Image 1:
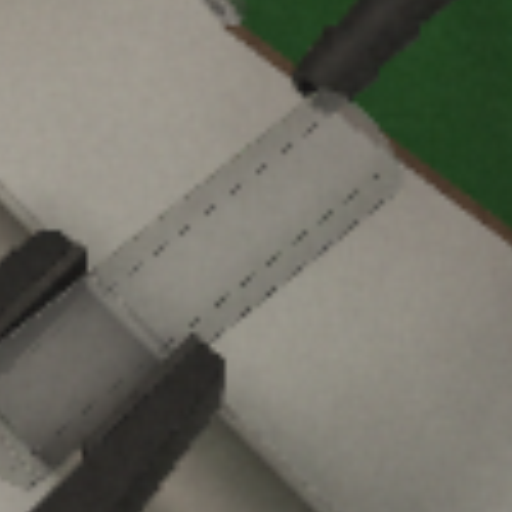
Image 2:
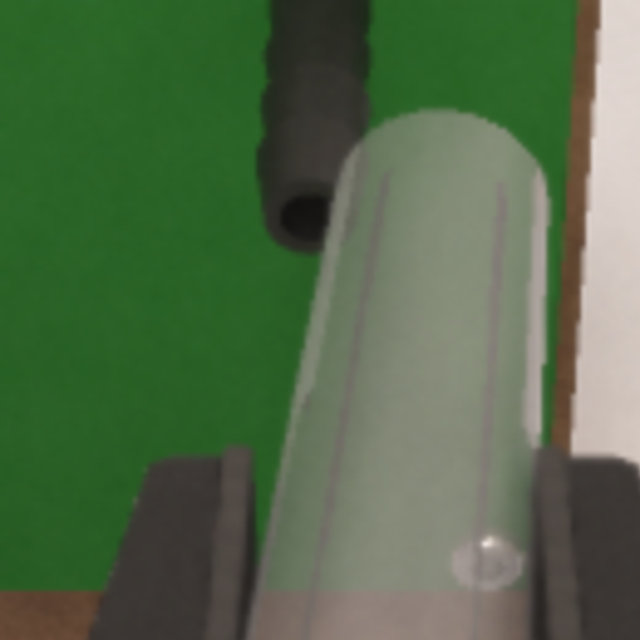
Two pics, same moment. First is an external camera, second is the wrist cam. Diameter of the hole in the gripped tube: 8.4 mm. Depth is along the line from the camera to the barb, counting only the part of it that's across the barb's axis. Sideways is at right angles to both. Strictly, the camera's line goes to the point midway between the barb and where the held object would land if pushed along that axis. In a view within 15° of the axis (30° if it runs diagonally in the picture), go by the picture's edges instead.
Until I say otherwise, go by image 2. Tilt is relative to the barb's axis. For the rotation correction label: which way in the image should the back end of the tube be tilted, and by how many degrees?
Right, 5°
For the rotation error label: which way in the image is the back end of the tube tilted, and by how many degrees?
Left, 5°
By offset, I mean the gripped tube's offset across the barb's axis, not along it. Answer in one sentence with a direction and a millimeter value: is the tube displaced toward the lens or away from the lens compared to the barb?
It is displaced 3.3 mm toward the lens.
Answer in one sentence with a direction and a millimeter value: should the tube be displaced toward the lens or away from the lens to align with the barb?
It should be displaced 3.3 mm away from the lens.
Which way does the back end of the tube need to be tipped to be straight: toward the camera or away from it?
The back end needs to be tipped away from the camera.
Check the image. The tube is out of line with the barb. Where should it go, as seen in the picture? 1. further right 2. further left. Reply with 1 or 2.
2
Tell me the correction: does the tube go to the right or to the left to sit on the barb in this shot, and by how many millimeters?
To the left, 8.7 millimeters
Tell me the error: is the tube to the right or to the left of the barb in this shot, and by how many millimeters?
To the right, 8.7 millimeters
